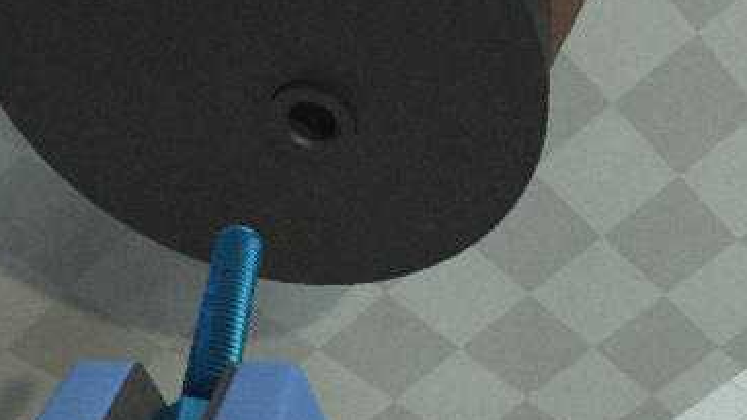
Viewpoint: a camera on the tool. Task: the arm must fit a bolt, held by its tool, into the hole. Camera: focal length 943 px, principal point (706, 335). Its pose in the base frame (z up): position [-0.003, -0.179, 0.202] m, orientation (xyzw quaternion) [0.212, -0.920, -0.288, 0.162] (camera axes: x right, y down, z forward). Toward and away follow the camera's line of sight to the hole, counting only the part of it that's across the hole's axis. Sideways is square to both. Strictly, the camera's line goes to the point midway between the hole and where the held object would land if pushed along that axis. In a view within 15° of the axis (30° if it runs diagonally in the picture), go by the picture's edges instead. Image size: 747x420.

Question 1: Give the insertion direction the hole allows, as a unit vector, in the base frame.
[0.00, -0.16, -0.99]
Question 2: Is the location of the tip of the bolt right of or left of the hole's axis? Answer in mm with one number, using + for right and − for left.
-3.6
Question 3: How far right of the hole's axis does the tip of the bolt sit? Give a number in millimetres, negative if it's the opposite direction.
-3.6
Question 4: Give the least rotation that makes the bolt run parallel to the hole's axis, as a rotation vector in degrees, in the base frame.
[-3, 5, -1]
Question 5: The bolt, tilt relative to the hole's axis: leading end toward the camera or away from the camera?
away
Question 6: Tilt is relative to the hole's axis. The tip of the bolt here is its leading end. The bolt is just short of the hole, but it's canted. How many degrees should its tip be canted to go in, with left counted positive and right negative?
-5°
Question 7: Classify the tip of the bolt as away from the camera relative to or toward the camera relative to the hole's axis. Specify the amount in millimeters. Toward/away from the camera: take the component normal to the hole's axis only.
1.0 mm toward
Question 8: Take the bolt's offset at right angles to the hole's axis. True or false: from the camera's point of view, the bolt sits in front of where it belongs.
True
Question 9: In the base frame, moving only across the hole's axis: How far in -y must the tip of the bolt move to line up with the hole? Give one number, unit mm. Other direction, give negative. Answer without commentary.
-1.1
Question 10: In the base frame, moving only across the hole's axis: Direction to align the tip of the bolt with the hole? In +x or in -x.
-x
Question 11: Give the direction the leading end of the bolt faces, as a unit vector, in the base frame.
[0.10, -0.10, -0.99]
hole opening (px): (311, 125)
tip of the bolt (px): (240, 241)
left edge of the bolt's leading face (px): (218, 234)
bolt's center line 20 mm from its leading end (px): (219, 340)
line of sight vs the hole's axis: 36 degrees
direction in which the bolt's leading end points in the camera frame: [-0.21, -0.70, 0.69]
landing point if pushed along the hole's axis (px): (290, 111)
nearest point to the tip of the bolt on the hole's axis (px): (265, 255)
